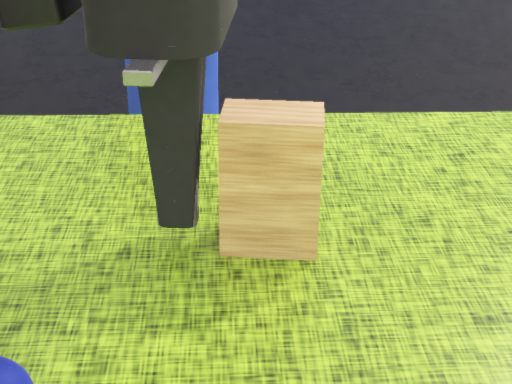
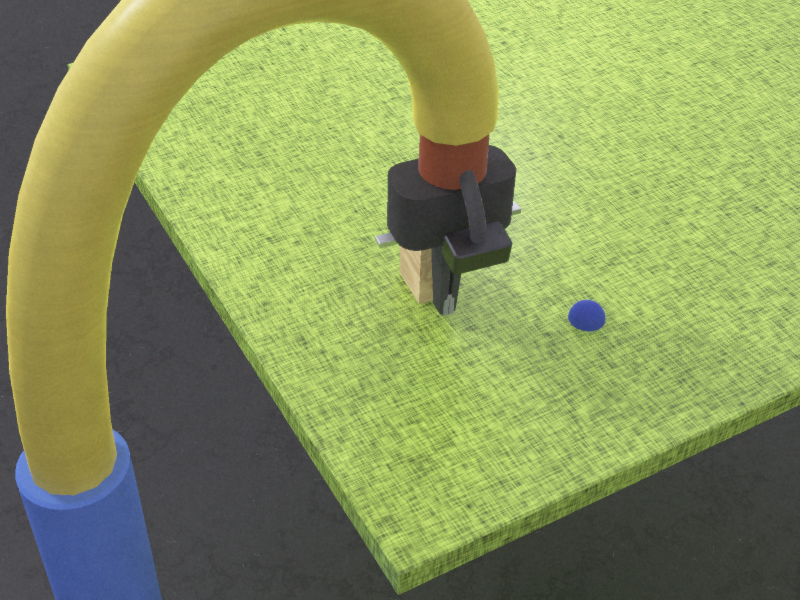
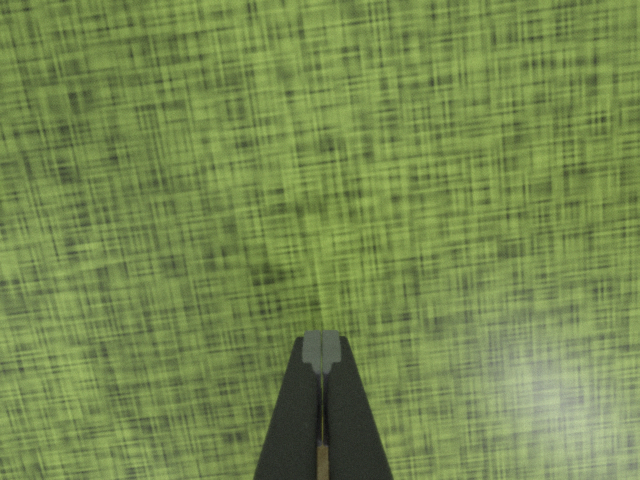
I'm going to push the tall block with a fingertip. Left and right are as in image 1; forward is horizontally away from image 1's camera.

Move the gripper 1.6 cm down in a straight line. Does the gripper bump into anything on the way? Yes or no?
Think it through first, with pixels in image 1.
Path of the gripper's tip: (178, 221) to (179, 248)
Height above the table: 1.0 cm to -0.6 cm
After 1.0 cm, a finger hits the table at (159, 242).
Answer: Yes
